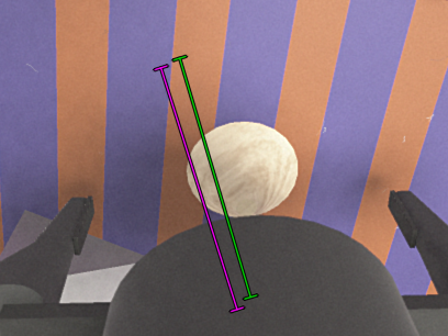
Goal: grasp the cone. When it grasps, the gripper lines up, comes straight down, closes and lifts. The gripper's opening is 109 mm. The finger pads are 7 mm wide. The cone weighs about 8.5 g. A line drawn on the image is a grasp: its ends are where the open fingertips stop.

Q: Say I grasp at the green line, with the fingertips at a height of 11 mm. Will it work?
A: No.
